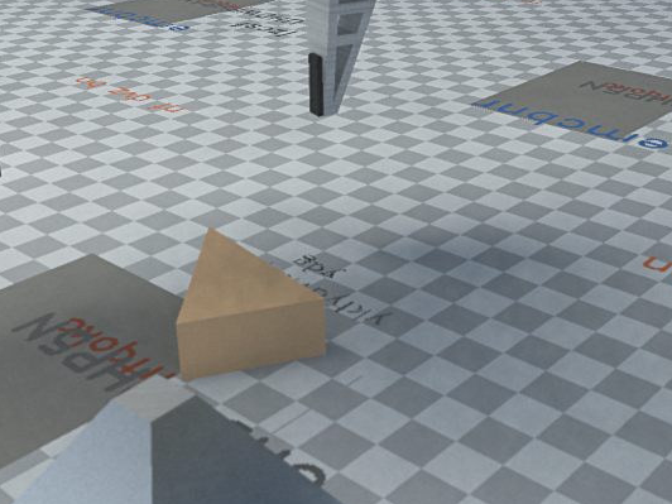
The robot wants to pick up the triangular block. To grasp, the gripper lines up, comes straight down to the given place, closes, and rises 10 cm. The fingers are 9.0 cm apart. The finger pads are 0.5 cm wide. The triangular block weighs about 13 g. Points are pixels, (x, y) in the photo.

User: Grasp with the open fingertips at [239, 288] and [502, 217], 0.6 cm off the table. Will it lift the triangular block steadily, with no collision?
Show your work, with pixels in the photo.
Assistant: Way in: a finger hits the triangular block at [235, 261].
Answer: No.
